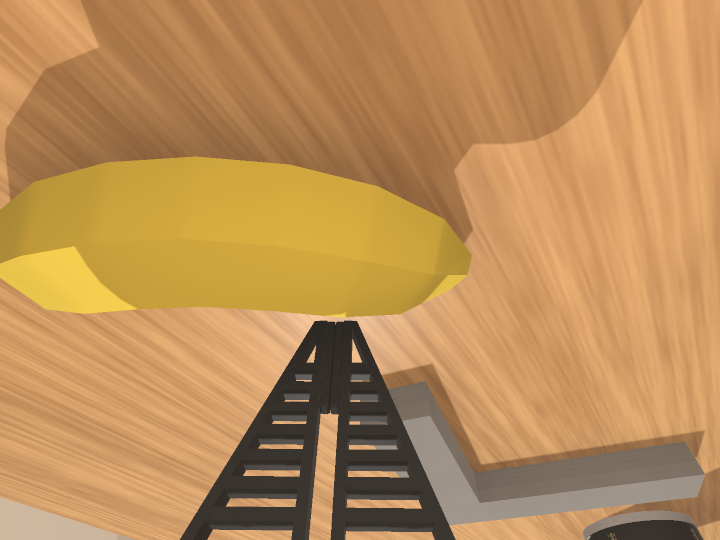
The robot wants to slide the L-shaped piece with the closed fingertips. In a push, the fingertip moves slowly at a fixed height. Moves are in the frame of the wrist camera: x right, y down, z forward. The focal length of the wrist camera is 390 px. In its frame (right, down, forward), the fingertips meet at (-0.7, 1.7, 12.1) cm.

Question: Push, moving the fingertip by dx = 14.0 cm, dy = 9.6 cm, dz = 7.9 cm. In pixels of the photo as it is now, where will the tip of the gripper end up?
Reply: (618, 490)

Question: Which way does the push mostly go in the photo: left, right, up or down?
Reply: right

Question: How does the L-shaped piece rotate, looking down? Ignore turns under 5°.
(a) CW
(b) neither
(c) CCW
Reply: a

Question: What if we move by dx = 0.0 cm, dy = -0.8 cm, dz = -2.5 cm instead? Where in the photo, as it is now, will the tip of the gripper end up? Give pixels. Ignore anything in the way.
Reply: (330, 306)
